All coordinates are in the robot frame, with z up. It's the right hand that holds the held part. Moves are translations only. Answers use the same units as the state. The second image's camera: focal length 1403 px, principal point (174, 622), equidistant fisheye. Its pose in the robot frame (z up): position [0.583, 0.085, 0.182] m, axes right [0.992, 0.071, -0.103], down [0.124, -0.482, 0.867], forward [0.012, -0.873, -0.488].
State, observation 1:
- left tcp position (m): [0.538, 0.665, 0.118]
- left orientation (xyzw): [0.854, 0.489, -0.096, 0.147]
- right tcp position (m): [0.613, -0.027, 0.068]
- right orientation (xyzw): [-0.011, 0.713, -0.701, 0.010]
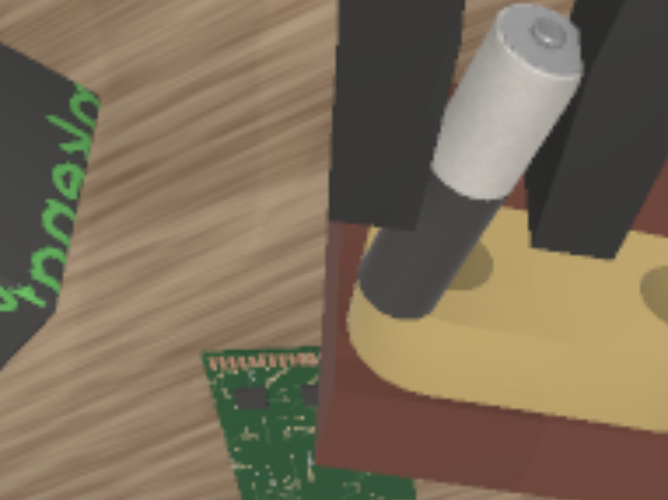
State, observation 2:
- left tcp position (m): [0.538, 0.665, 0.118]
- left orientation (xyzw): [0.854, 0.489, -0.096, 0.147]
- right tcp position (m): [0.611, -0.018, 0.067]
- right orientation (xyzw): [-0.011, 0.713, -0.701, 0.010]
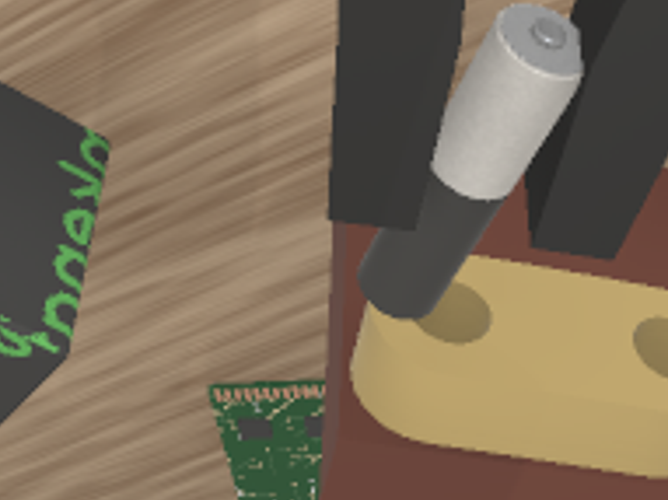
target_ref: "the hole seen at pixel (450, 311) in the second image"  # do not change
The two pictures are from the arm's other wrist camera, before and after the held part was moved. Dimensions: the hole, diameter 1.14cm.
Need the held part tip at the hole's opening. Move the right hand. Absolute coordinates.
[0.620, -0.030, 0.059]
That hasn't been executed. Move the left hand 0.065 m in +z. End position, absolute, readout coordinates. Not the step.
[0.538, 0.665, 0.183]
